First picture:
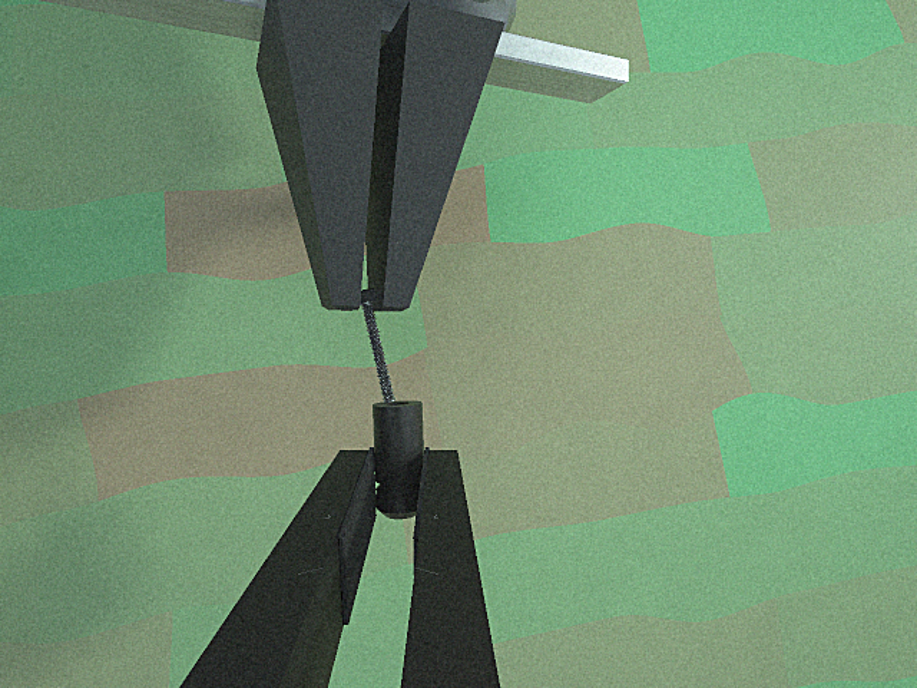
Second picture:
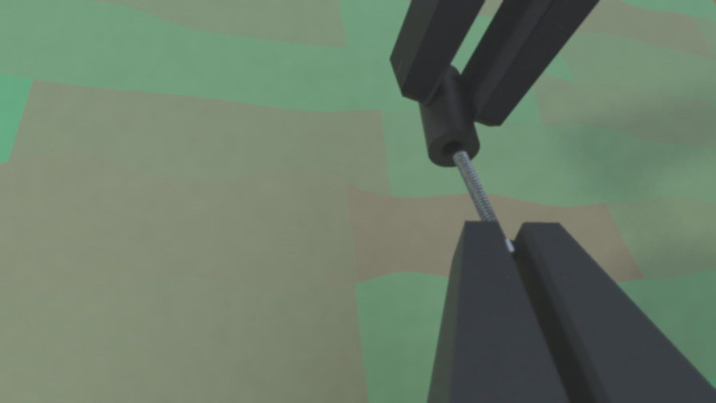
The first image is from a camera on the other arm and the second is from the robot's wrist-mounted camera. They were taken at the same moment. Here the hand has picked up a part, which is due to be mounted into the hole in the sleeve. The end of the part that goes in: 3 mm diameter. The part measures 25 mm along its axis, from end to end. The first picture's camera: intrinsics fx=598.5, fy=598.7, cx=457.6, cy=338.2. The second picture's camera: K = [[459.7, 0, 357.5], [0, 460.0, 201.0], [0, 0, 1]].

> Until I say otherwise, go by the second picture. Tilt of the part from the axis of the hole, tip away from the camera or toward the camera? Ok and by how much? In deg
Toward, 7°
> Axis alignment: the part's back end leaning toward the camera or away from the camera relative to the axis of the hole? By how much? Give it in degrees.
Away, 7°
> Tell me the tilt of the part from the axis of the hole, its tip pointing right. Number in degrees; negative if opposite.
-9
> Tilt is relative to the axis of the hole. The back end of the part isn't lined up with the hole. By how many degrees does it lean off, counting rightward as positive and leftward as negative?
+9°
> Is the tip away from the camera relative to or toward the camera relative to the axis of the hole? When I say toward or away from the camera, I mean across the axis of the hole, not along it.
Away
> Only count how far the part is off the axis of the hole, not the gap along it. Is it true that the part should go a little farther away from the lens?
No
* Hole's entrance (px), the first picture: x=397, y=403
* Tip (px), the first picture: x=389, y=401
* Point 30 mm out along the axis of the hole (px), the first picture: x=392, y=264
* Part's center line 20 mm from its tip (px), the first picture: x=368, y=311
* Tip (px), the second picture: x=459, y=155
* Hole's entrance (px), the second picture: x=453, y=150
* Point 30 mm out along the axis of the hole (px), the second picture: x=484, y=280
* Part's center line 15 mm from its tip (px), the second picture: x=486, y=214
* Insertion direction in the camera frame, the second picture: [-0.04, -0.79, 0.62]
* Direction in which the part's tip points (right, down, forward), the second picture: [-0.22, -0.81, 0.55]
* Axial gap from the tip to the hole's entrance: 0.0004 m
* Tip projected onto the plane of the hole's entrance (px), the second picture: x=459, y=153
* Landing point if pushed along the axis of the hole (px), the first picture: x=389, y=403
